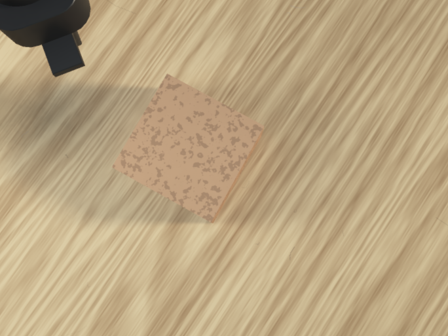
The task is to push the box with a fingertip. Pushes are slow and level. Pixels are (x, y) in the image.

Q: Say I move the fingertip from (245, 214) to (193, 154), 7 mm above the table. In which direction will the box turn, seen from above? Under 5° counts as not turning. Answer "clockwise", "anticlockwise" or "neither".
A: neither
